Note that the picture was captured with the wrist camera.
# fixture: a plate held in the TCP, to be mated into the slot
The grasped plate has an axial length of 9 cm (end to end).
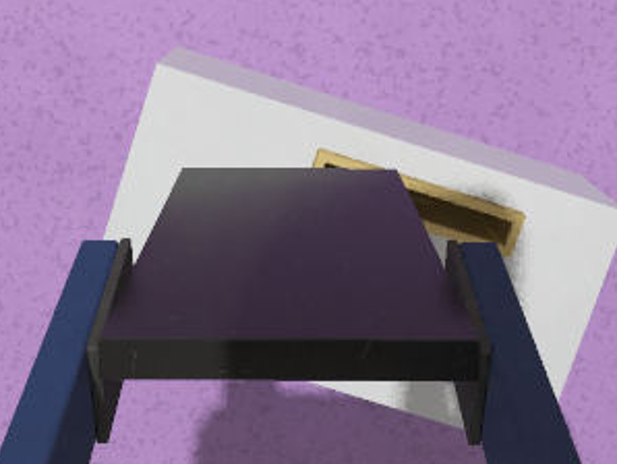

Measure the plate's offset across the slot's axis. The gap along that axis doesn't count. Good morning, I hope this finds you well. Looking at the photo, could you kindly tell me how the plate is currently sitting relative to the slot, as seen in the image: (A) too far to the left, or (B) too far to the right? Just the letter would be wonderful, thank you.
A
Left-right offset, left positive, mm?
30 mm
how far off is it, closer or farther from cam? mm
closer, 21 mm
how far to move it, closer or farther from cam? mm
farther, 21 mm
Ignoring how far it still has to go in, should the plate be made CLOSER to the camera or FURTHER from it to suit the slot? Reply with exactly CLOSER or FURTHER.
FURTHER
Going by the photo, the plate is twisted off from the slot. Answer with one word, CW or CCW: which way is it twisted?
CCW
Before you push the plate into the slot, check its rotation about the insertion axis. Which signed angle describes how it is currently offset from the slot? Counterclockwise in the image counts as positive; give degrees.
+18°
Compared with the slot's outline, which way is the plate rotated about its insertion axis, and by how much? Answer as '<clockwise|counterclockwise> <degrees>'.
counterclockwise 18
